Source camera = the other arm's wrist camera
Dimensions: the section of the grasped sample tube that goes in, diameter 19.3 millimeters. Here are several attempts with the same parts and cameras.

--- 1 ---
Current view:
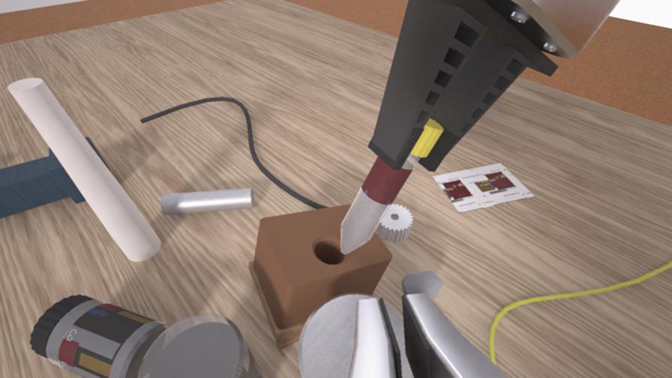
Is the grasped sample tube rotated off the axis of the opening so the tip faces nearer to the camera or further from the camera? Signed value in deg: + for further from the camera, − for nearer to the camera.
-8
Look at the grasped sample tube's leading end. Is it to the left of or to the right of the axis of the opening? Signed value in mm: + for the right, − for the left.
8.1
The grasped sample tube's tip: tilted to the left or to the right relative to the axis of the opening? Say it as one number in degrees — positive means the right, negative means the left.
-7
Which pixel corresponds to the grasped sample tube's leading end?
(344, 251)
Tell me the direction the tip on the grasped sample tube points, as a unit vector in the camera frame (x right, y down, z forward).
[-0.40, 0.79, 0.48]

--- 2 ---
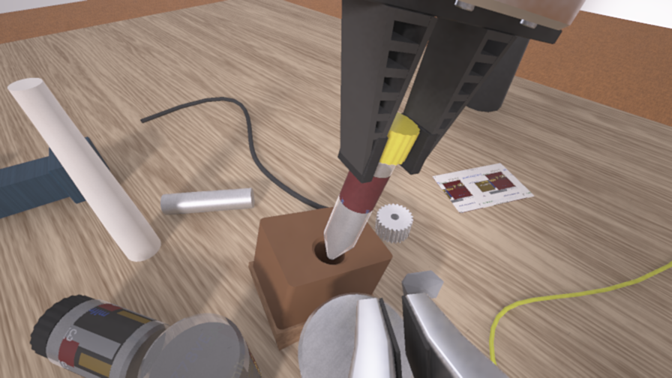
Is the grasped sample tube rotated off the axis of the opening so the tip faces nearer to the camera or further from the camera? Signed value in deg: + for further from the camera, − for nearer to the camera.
0
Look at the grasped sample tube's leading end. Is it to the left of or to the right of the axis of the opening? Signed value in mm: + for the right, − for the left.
1.6
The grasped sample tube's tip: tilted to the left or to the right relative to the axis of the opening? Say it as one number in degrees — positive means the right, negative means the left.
-3
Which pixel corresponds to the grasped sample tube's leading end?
(331, 256)
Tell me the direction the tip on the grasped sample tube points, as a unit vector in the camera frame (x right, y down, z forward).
[-0.30, 0.75, 0.59]

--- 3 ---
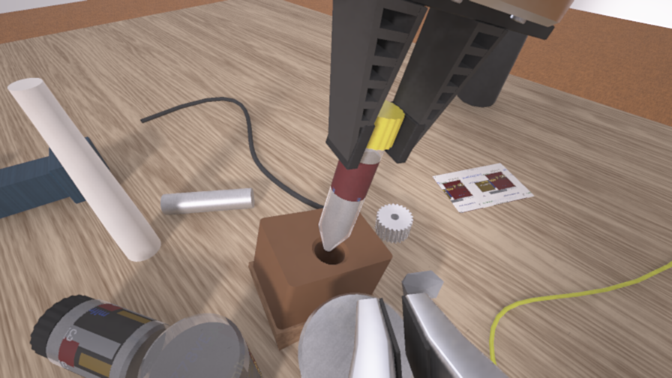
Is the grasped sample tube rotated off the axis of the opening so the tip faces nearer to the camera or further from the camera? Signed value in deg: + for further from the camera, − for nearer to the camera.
0
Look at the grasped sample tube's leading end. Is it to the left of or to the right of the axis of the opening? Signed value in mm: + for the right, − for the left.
-2.1
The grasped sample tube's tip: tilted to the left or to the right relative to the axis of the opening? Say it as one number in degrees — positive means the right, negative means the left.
0
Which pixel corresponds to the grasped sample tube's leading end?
(327, 248)
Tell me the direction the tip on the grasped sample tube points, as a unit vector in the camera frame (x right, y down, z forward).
[-0.26, 0.77, 0.59]

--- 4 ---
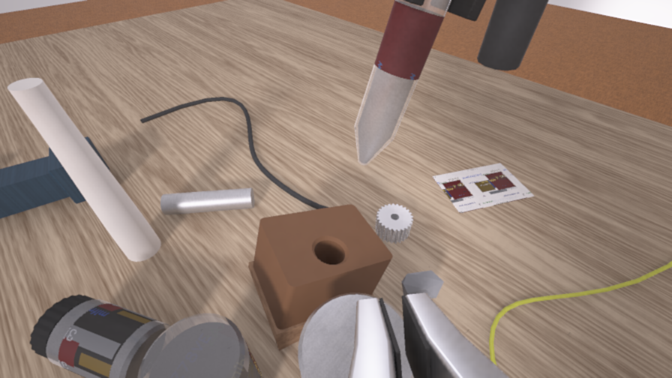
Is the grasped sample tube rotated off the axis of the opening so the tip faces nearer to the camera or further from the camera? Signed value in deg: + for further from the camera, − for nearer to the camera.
0
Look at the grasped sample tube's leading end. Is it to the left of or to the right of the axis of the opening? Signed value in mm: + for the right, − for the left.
0.0
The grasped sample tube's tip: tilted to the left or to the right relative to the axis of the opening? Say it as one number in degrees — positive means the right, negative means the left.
0
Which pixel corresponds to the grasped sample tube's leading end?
(362, 162)
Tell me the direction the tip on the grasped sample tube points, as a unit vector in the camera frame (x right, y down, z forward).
[-0.26, 0.77, 0.59]

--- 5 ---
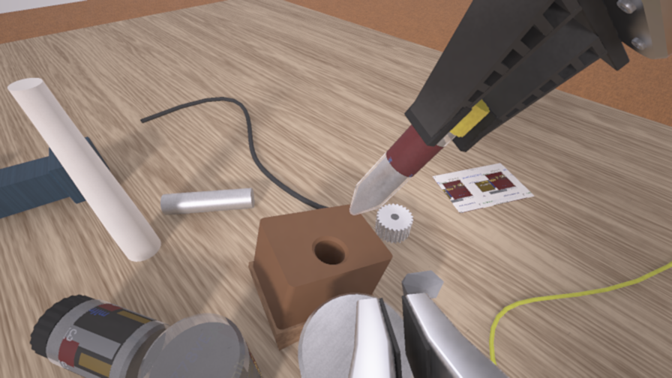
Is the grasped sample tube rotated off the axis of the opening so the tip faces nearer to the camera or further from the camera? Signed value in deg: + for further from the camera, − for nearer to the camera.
2
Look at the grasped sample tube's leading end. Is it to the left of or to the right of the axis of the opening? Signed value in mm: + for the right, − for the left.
4.4
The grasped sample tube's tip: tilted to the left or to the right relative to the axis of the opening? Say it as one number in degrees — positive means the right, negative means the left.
-18
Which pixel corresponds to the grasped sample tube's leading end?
(352, 212)
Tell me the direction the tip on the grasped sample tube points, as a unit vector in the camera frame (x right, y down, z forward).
[-0.53, 0.60, 0.60]

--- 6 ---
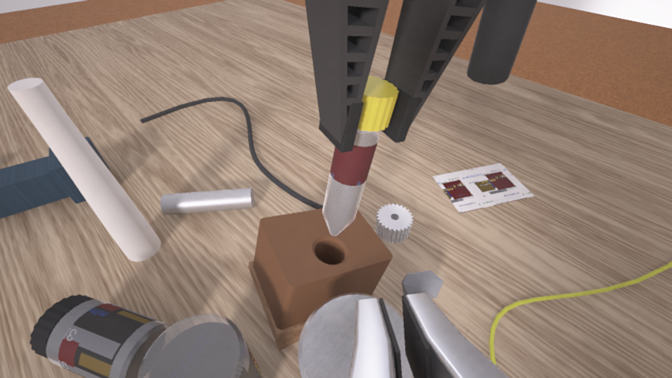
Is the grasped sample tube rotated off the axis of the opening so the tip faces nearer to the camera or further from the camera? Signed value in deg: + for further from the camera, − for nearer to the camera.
4
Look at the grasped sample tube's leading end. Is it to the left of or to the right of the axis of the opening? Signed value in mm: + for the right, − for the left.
-1.6
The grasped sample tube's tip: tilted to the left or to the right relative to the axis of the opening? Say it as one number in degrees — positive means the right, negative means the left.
4
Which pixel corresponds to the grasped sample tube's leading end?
(333, 233)
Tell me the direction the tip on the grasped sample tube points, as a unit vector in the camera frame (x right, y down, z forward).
[-0.17, 0.75, 0.64]

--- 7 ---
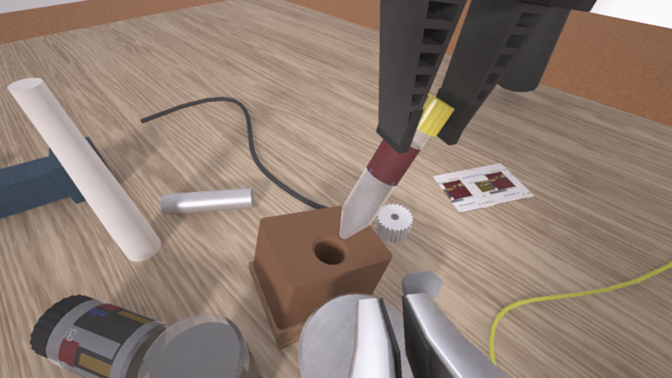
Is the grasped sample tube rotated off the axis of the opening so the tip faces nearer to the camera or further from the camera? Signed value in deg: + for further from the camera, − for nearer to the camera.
-10
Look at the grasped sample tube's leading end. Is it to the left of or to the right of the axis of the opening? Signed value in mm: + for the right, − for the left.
4.2
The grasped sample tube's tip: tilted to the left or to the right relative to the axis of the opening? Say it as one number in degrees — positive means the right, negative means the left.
-10
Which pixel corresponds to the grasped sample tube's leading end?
(343, 236)
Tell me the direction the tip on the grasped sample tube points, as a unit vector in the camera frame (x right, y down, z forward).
[-0.45, 0.78, 0.43]
